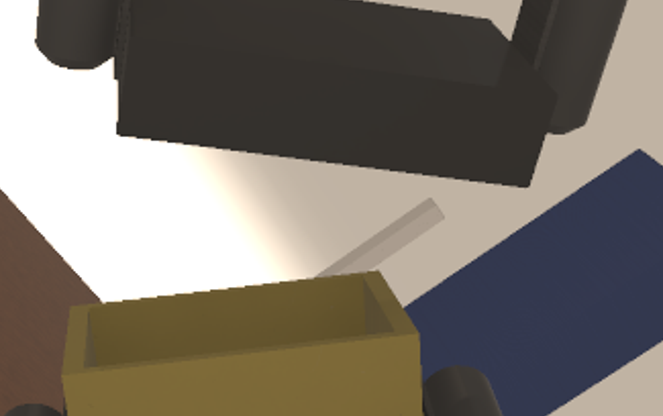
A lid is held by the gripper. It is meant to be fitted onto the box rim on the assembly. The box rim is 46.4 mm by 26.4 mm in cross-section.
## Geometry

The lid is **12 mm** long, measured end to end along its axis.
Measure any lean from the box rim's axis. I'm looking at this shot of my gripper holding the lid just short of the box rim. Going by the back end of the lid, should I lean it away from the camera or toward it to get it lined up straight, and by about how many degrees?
Away from the camera, 9°

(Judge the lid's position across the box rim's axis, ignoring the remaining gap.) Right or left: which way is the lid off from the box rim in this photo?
It's off to the right.

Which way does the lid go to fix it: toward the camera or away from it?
Toward the camera, 4.1 mm.

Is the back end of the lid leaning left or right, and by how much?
Right, 15°
